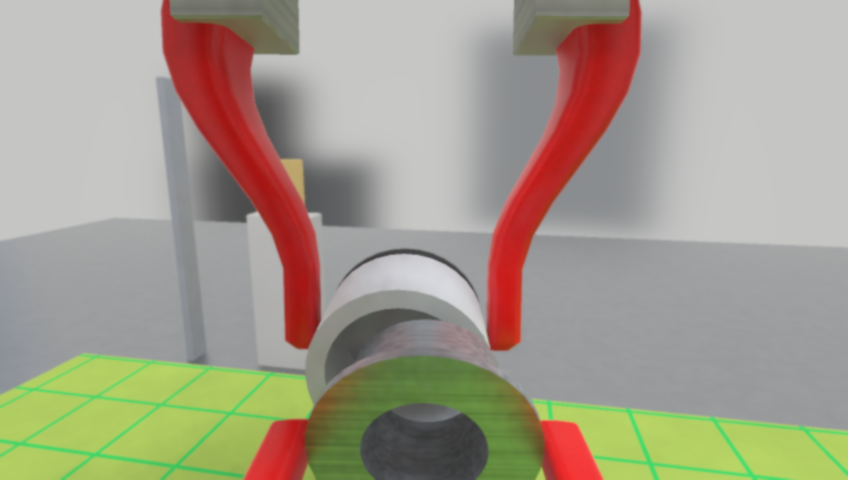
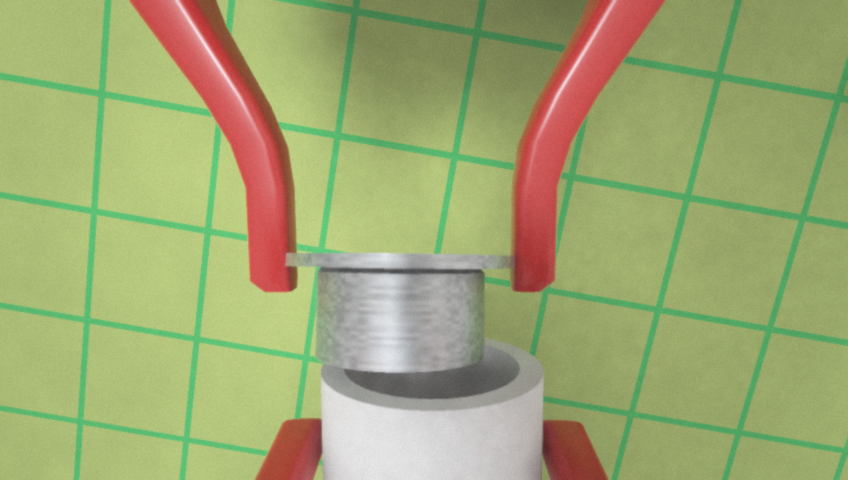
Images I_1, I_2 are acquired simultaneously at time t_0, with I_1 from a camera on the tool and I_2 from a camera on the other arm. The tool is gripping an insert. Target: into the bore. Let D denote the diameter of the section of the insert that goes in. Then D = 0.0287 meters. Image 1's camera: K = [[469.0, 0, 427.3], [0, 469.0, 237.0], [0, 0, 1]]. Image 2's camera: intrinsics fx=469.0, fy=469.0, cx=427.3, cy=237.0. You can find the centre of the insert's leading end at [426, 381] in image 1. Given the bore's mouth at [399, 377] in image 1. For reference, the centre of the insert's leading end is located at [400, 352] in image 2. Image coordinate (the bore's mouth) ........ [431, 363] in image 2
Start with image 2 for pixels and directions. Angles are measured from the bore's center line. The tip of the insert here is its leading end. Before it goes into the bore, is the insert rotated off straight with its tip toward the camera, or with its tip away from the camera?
It's rotated with its tip toward the camera.
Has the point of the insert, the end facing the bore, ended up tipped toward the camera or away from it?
Toward the camera
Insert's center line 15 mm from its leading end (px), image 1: [424, 443]
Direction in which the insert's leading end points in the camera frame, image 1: [0.02, -0.40, 0.92]
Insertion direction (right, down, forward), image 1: [0.01, -0.29, 0.96]
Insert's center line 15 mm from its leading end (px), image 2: [401, 265]
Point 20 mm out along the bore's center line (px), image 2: [431, 248]
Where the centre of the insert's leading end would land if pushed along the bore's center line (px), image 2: [400, 363]
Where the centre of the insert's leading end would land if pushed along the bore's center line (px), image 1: [426, 376]
